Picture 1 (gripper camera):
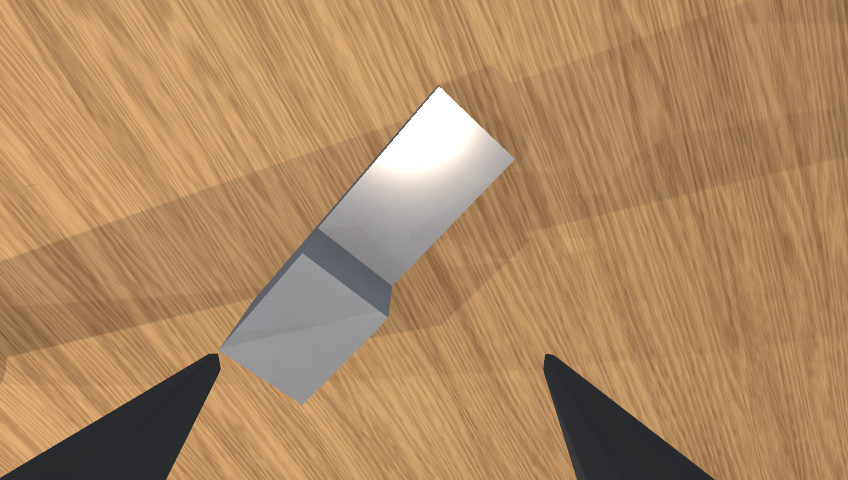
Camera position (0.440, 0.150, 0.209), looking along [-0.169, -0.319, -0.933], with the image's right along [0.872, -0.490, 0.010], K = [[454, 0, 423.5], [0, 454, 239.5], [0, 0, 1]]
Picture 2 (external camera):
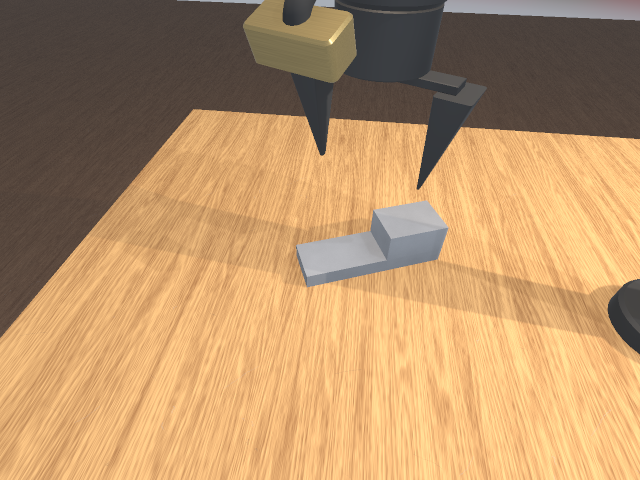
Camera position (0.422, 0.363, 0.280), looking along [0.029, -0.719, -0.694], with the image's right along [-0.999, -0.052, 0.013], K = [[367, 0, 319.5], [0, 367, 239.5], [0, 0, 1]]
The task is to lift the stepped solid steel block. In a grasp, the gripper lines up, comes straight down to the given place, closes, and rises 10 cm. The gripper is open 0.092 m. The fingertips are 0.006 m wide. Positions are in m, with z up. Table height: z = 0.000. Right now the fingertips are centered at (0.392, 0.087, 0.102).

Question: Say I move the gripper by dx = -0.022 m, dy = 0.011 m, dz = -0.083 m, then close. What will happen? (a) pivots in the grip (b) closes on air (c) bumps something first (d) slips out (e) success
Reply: d

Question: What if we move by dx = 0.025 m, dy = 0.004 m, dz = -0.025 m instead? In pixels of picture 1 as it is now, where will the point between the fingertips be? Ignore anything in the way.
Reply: (446, 272)

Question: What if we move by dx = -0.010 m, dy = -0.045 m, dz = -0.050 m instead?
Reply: (426, 376)

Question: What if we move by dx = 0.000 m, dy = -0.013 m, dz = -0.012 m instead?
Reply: (406, 367)

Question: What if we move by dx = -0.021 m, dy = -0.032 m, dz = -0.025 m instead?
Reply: (383, 405)
